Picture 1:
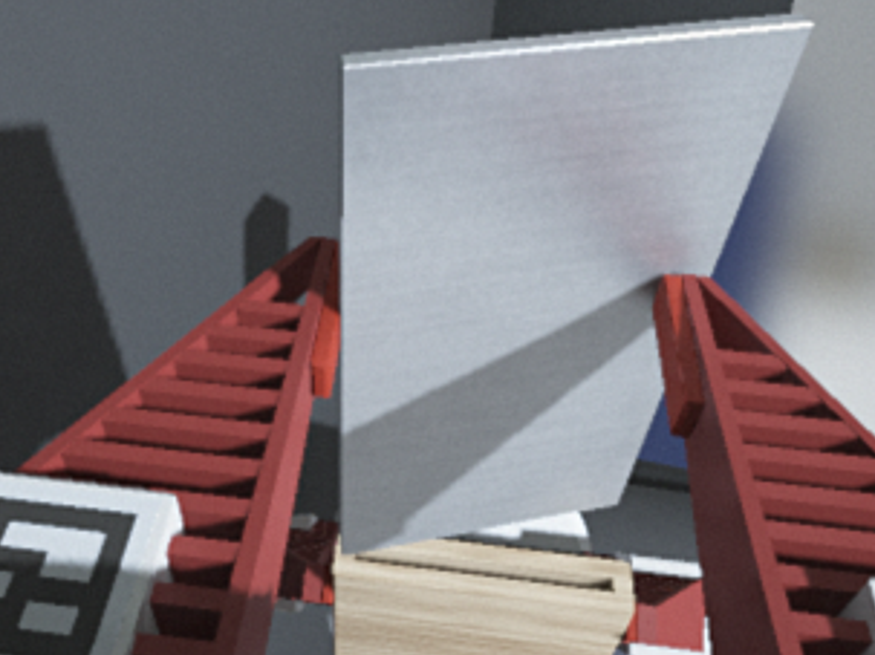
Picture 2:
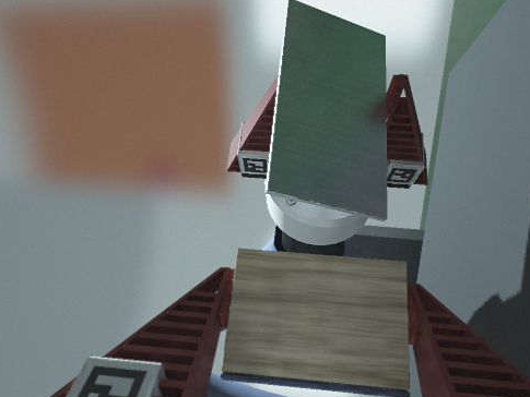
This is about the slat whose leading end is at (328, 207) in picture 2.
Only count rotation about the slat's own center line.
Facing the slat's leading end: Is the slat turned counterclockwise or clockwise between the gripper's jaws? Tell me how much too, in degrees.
Clockwise, 18.5 deg
